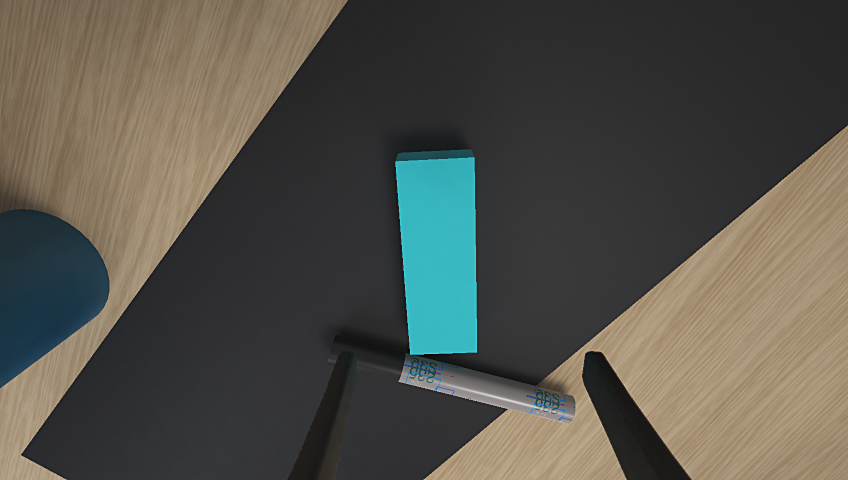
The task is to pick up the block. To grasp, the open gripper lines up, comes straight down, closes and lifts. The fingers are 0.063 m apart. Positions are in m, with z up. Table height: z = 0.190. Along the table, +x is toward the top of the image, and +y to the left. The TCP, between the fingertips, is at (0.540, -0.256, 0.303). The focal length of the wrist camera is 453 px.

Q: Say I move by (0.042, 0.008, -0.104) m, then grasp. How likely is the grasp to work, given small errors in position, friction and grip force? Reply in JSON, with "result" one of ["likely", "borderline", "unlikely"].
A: {"result": "borderline"}

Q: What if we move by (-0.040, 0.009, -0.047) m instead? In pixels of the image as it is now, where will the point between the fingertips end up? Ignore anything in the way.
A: (433, 375)

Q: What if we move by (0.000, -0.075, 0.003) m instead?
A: (750, 374)

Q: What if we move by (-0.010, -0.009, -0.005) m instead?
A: (497, 384)

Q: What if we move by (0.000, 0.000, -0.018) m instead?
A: (464, 329)

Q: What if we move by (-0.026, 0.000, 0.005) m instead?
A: (467, 452)

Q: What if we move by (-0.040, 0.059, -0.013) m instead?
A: (288, 437)

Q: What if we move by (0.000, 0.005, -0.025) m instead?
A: (449, 318)
